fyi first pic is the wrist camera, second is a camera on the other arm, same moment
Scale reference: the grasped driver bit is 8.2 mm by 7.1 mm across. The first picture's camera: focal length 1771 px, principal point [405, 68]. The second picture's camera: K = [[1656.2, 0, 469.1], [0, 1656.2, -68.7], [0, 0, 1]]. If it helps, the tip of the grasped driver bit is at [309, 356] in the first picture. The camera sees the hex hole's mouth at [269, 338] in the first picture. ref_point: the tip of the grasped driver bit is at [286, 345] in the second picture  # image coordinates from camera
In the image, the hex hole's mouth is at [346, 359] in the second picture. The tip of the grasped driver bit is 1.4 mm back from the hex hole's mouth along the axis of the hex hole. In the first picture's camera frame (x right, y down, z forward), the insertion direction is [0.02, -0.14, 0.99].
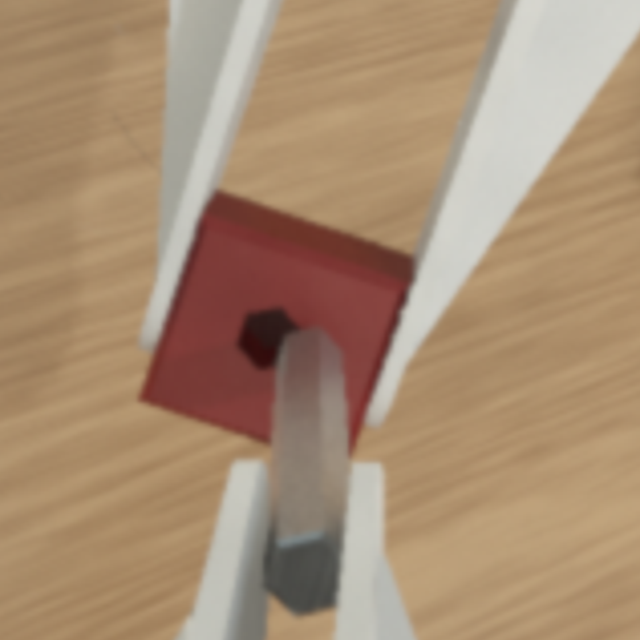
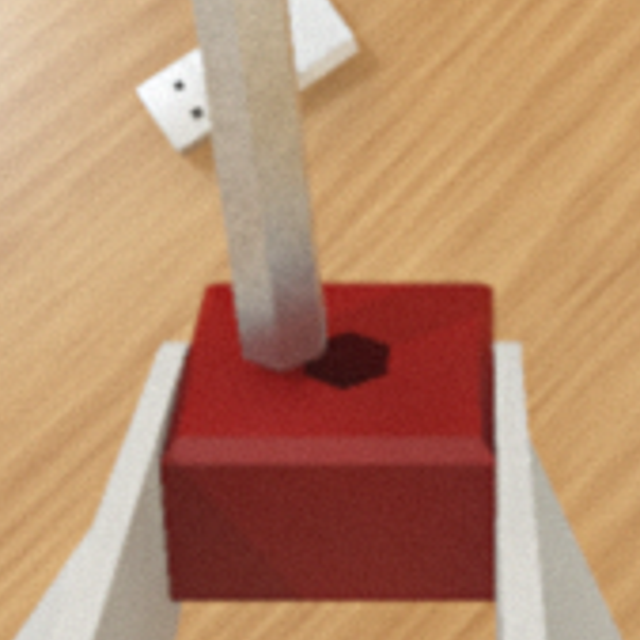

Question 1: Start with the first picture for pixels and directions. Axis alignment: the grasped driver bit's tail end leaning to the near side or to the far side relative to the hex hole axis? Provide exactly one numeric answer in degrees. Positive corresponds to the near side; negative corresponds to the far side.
+3
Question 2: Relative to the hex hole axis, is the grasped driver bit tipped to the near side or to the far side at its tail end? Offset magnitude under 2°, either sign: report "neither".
near side
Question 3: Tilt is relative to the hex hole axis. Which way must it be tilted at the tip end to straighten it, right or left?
right
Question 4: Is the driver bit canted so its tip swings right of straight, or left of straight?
Left
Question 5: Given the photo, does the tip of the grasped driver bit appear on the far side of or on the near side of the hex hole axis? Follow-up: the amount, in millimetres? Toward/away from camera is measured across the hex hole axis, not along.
far side, 0.4 mm
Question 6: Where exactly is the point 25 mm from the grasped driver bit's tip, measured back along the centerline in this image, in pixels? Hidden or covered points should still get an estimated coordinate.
[309, 415]
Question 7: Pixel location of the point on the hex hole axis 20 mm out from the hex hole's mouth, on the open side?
[253, 389]
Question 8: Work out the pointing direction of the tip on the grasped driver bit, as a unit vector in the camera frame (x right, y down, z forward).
[-0.05, -0.10, 0.99]
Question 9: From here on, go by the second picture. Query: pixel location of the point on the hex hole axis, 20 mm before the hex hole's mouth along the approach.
[339, 160]
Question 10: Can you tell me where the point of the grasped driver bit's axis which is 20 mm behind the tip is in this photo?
[261, 153]
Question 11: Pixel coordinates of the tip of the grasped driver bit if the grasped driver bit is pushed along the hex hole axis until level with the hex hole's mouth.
[286, 359]
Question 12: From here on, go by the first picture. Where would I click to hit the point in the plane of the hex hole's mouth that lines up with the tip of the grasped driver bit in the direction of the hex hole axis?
[310, 353]
